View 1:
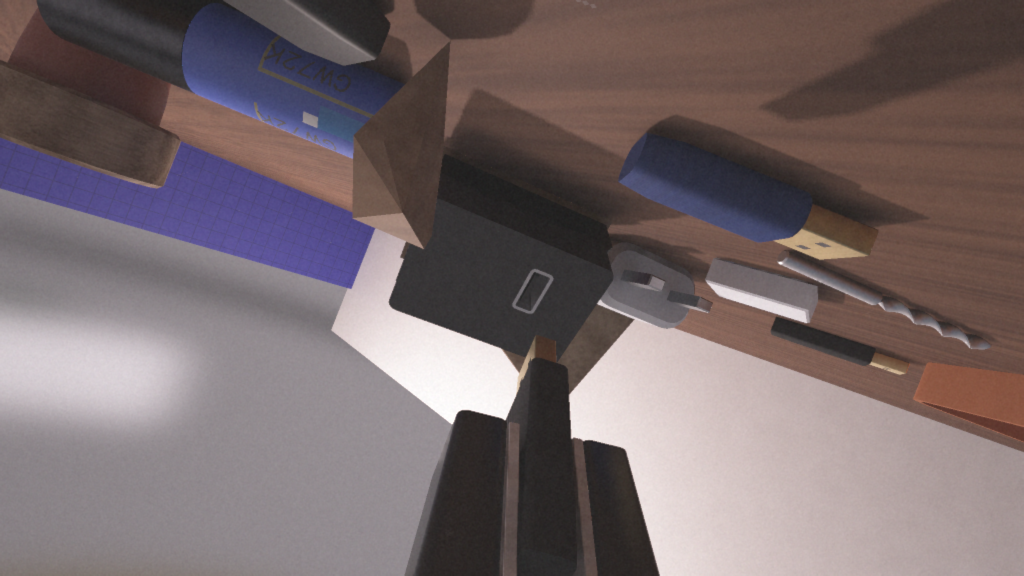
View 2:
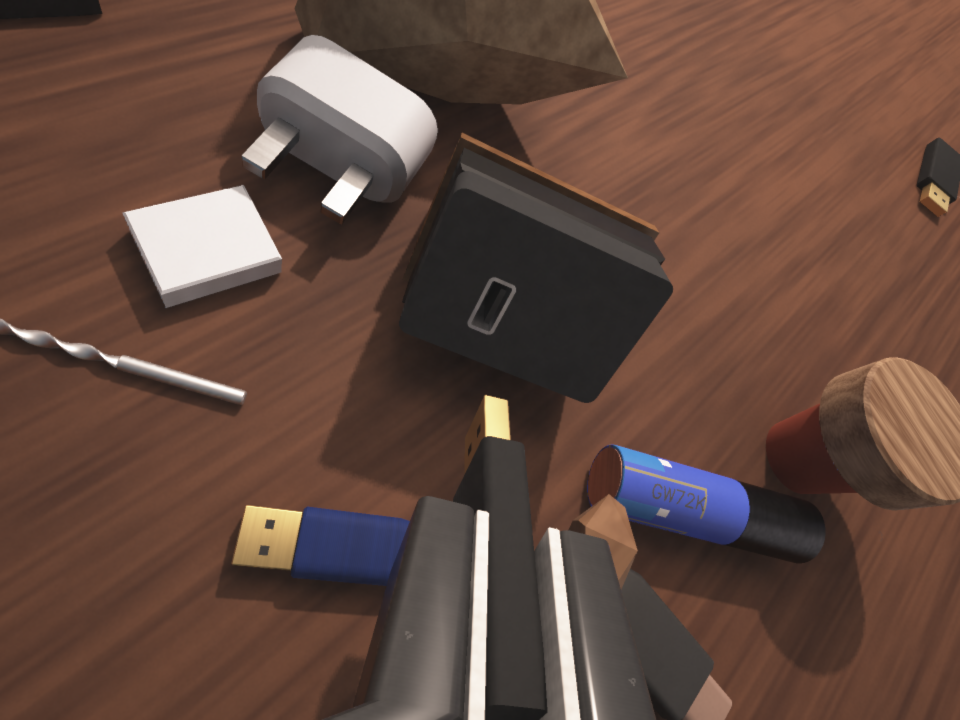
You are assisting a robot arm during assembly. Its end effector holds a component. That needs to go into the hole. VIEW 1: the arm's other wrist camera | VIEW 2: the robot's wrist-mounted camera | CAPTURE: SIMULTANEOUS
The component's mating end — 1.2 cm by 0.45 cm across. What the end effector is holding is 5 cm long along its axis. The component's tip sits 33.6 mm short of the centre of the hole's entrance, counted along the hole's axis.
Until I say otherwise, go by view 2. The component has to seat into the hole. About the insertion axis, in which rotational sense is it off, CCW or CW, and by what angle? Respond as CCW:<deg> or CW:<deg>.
CCW:6
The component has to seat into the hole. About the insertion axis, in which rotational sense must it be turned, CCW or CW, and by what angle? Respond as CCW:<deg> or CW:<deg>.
CW:6
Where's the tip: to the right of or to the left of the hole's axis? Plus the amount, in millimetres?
0 mm
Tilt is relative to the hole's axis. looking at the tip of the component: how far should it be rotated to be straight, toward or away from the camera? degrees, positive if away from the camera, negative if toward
+6°
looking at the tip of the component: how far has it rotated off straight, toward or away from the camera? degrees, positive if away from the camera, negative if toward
-6°
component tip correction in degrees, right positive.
2
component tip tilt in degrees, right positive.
-2
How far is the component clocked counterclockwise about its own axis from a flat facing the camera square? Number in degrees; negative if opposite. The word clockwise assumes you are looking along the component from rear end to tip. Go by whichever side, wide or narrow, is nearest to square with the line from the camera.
-19
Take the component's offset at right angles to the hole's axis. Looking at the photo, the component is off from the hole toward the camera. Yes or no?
No
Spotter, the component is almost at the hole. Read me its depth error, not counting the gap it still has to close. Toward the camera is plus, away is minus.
-5 mm
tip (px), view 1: [536, 359]
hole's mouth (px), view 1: [532, 292]
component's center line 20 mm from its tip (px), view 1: [533, 426]
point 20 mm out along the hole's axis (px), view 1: [532, 338]
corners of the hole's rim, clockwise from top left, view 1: [534, 271], [550, 278], [530, 311], [514, 305]
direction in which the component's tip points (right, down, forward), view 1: [0.07, -0.45, 0.89]
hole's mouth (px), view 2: [491, 306]
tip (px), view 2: [485, 419]
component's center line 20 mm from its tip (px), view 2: [488, 512]
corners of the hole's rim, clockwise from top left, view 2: [493, 280], [513, 288], [489, 332], [470, 324]
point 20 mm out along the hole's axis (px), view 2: [490, 354]
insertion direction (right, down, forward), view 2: [0.03, -0.55, 0.83]
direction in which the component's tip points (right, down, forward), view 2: [-0.01, -0.64, 0.77]
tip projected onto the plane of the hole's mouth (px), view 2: [488, 327]
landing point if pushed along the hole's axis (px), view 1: [534, 275]
